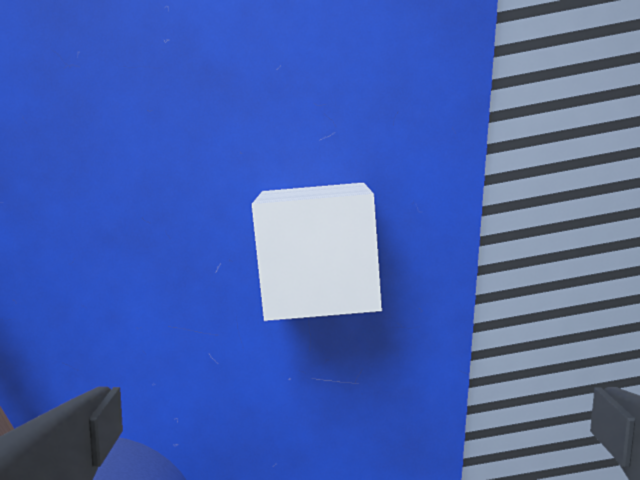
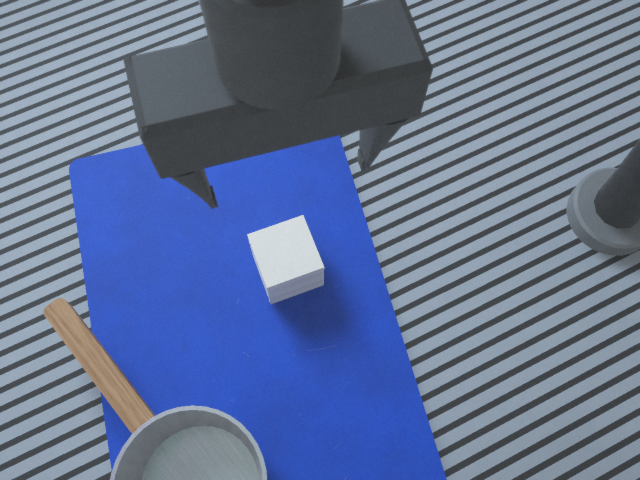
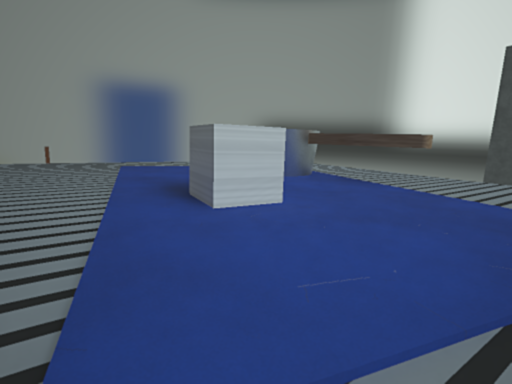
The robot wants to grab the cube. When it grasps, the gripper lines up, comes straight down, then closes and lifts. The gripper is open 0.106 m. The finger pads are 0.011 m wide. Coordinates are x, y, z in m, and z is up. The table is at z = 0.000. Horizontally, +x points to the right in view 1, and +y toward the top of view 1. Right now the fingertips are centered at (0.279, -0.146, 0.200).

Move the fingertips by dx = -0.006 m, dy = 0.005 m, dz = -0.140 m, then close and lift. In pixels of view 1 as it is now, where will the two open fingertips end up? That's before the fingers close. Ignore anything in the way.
(205, 255) and (437, 255)

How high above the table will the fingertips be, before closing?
0.060 m

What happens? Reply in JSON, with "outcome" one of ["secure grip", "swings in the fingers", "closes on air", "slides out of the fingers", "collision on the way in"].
{"outcome": "closes on air"}

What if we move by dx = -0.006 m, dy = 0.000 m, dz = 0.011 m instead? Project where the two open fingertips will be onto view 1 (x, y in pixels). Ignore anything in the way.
(78, 432) and (587, 432)

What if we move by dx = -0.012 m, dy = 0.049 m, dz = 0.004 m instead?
(41, 195) and (563, 197)

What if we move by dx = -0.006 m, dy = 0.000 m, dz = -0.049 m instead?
(153, 334) and (498, 335)

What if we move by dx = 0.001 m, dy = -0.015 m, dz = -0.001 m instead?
(133, 467) and (588, 467)

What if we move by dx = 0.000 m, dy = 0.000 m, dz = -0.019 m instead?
(145, 374) and (557, 374)

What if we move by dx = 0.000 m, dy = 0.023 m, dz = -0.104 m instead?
(203, 229) and (474, 230)
